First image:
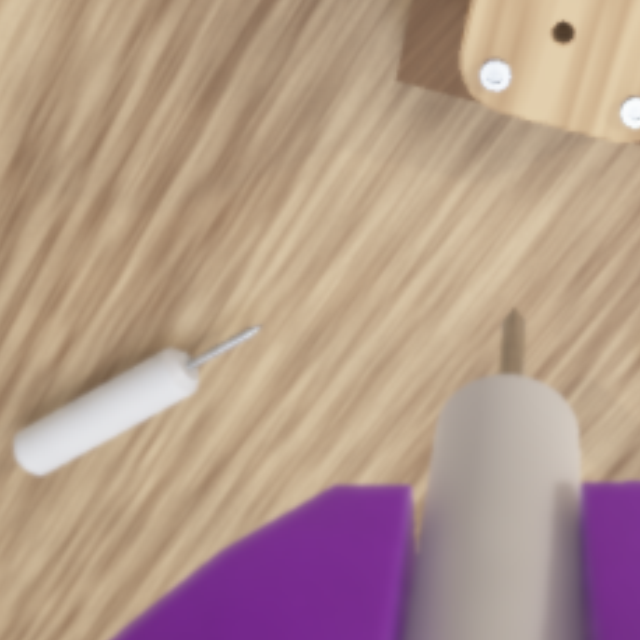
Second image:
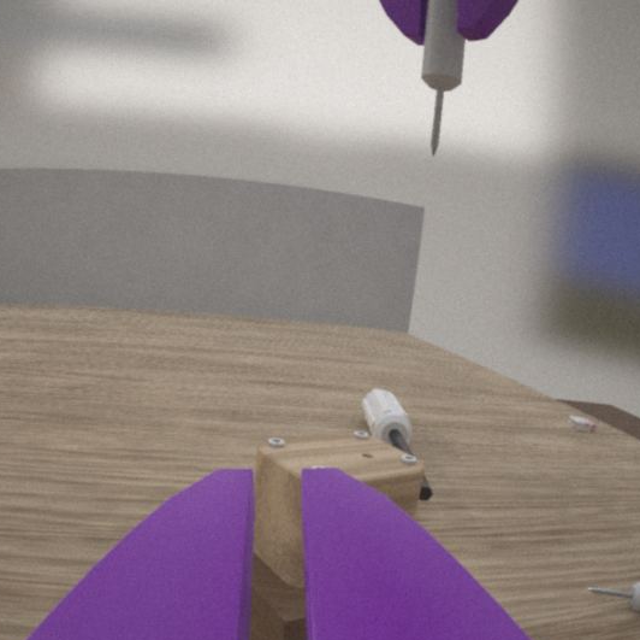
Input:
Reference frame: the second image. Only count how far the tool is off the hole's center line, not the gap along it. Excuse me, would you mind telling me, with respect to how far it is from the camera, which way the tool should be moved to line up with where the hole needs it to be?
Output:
Farther from the camera

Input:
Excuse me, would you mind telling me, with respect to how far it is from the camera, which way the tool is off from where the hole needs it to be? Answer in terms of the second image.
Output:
Too near the camera

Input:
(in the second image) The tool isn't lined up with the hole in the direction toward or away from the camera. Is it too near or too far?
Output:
Too near

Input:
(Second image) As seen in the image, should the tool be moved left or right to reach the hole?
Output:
Left
